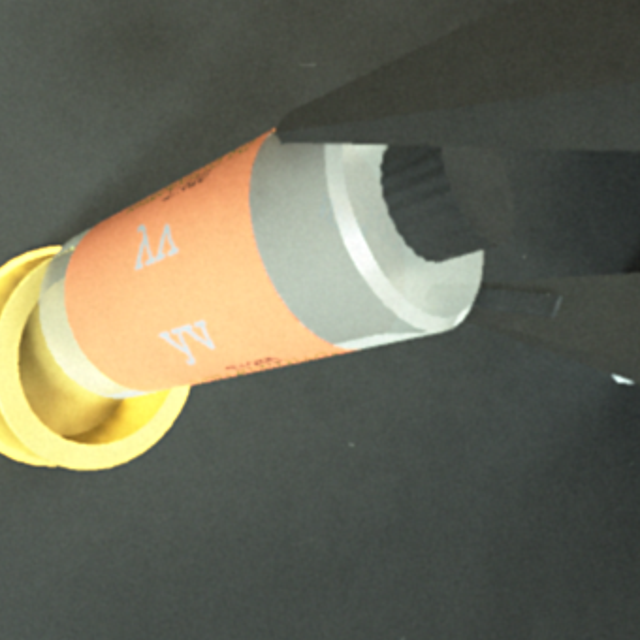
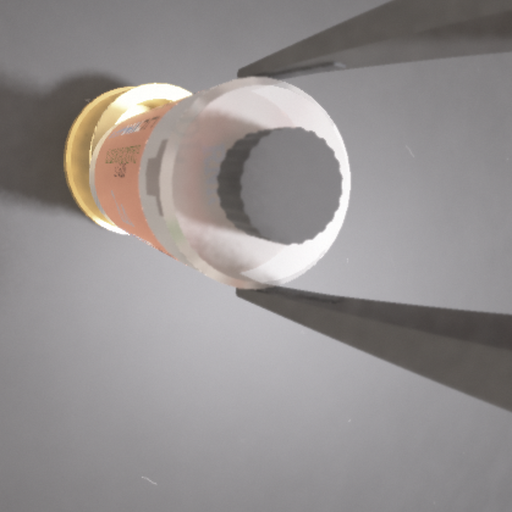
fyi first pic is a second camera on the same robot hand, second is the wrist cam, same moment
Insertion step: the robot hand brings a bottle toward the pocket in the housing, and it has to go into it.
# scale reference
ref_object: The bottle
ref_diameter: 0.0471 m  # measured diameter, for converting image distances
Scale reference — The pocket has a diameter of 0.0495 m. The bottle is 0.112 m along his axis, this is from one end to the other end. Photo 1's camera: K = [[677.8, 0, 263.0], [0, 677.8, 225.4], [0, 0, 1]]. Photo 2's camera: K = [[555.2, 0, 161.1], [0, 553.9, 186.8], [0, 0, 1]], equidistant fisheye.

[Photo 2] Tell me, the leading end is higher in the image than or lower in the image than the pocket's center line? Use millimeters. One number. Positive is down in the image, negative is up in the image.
6.2
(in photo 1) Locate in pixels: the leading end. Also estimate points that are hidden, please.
(115, 312)
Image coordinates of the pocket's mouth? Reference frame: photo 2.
(162, 159)
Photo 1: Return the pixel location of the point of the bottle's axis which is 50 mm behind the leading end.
(235, 267)
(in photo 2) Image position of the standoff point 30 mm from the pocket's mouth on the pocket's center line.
(201, 156)
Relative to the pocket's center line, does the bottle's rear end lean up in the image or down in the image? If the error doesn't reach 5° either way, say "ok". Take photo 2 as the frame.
ok
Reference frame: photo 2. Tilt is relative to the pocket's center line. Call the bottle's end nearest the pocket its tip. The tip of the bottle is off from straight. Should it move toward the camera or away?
toward
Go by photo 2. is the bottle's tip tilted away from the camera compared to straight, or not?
yes
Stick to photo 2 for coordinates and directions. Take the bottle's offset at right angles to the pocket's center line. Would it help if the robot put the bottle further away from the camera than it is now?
Yes
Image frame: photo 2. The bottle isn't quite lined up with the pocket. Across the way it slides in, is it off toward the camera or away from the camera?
toward
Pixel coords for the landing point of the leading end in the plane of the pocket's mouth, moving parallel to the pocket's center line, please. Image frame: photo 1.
(104, 312)
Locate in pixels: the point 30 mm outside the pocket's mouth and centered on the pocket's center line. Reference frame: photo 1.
(160, 355)
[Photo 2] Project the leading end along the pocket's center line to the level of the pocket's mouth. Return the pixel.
(141, 175)
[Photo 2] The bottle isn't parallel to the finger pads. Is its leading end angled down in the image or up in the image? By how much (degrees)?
up, 2.4°
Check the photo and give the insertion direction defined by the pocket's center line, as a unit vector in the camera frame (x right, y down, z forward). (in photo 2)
[-0.45, -0.02, 0.89]
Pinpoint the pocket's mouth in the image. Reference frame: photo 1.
(104, 354)
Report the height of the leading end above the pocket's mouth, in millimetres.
6.5 mm
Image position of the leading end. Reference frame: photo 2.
(148, 175)
